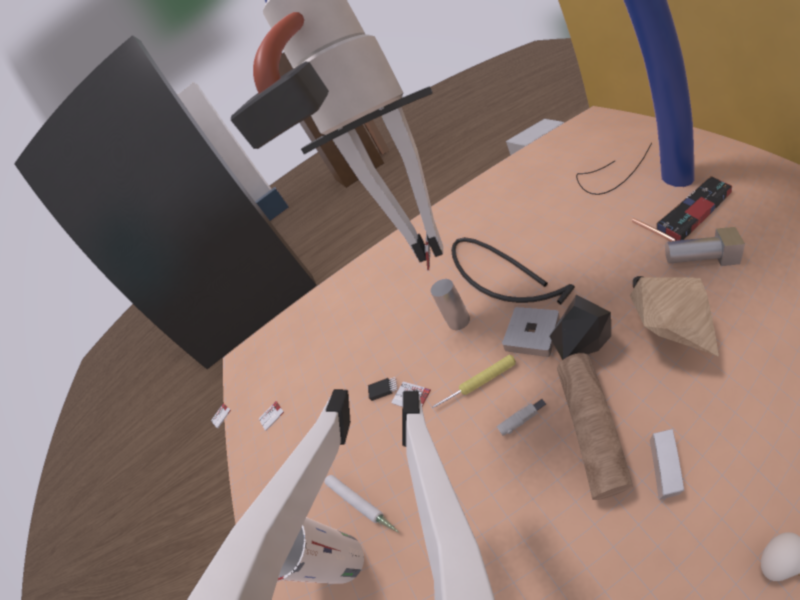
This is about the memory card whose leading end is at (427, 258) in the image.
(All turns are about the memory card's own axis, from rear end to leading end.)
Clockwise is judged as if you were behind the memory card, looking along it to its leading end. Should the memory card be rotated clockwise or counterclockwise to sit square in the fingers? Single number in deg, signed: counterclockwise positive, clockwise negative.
-19.0

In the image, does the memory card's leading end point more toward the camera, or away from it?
toward

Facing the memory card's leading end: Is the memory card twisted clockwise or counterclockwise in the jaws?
clockwise

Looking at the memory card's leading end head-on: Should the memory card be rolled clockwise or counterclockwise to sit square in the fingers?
counterclockwise
